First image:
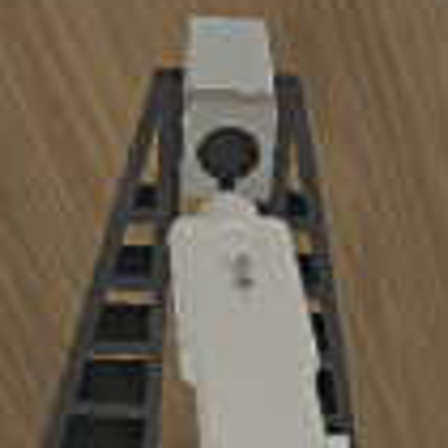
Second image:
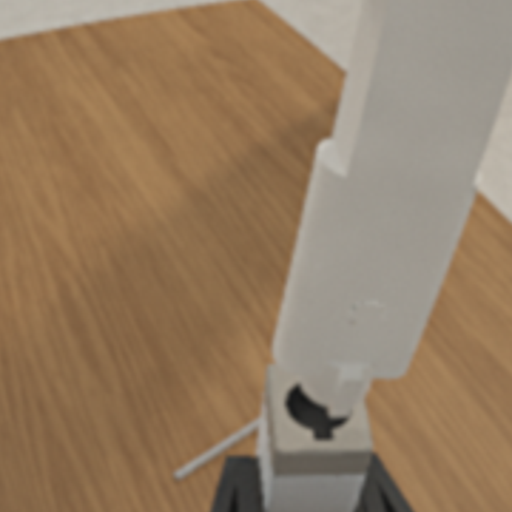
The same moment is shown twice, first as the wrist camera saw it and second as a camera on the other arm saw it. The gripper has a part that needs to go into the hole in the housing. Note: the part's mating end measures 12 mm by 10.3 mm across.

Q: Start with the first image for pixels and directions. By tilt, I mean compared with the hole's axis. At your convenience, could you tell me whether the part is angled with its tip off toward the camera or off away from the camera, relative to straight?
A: Toward

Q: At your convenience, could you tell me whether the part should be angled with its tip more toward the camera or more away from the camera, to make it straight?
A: Away

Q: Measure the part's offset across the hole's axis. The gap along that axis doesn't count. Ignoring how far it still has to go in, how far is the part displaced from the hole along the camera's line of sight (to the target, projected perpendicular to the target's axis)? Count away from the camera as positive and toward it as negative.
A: +5.7 mm

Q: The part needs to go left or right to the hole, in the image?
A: Right

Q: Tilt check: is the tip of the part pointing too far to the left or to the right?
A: left

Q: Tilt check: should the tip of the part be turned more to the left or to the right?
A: right
